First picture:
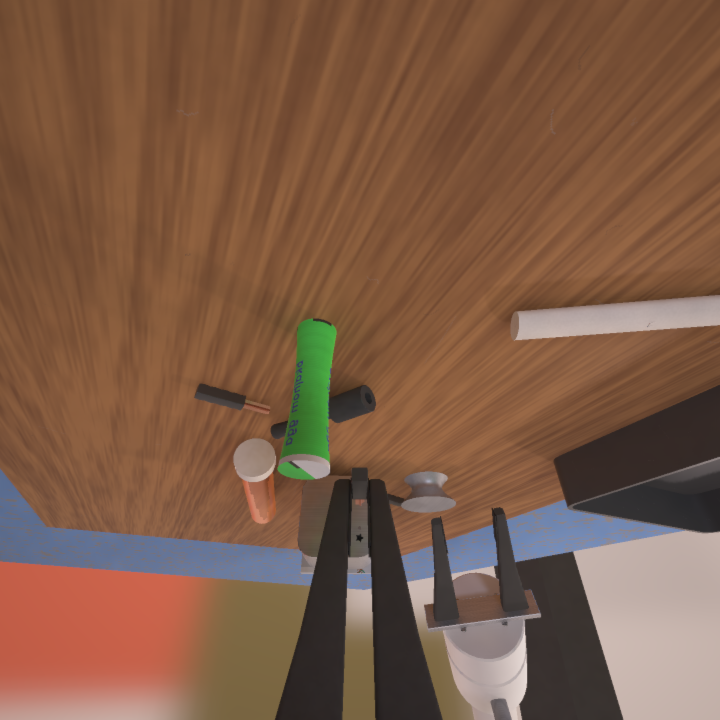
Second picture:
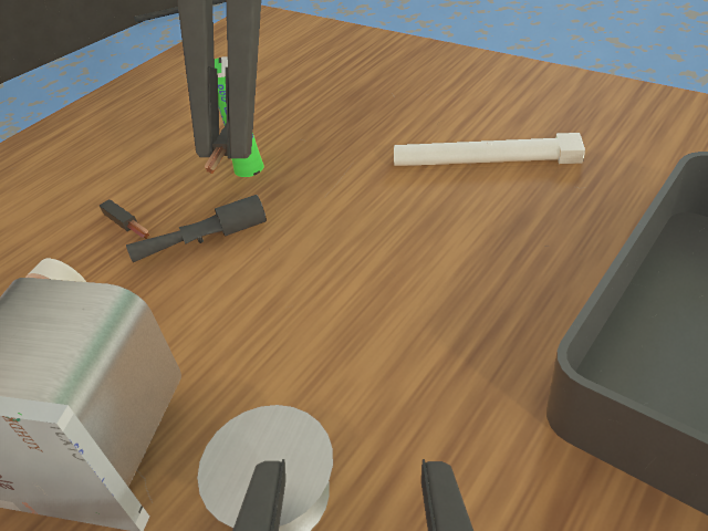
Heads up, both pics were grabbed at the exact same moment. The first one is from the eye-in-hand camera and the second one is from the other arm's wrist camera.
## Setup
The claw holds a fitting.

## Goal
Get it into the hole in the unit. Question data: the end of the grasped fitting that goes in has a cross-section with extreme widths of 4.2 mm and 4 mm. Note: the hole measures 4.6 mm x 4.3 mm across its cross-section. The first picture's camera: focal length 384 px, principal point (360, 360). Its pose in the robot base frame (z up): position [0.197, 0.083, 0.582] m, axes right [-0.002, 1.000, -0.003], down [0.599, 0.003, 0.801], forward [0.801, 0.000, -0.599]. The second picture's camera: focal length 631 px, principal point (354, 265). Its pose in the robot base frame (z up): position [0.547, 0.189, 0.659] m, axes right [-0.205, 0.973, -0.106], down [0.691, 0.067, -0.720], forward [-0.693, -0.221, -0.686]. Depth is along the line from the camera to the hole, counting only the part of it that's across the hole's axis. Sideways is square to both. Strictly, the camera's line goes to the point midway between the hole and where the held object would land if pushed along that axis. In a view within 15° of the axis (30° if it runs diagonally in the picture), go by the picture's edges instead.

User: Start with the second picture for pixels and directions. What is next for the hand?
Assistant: It's lined up and straight, so push it straight in.
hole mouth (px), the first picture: (359, 537)
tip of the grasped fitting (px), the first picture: (359, 502)
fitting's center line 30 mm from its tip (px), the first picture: (359, 478)
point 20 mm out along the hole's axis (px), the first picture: (359, 529)
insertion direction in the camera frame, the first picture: [0.00, 0.60, 0.80]
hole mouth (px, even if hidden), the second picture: (122, 308)
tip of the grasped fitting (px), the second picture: (209, 170)
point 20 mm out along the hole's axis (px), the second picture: (151, 261)
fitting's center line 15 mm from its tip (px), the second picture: (223, 147)
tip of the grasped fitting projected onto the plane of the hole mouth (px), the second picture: (122, 308)
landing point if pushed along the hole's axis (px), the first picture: (359, 537)
